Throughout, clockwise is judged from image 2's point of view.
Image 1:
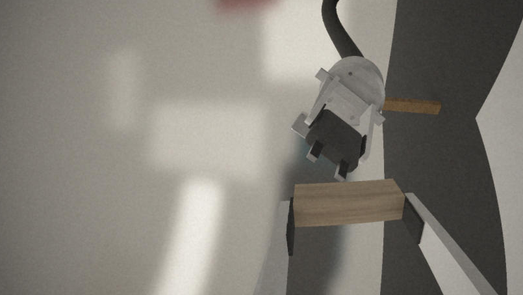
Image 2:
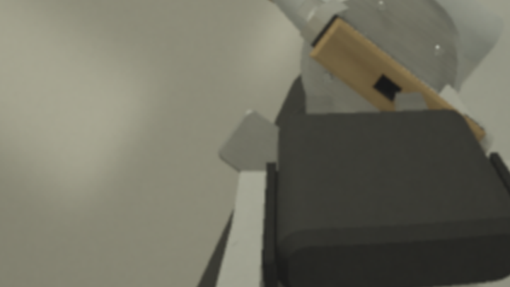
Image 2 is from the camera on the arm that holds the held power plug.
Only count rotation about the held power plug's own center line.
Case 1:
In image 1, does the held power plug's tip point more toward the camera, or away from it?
Toward
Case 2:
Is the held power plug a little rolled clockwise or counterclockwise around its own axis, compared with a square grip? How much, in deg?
0.0 degrees
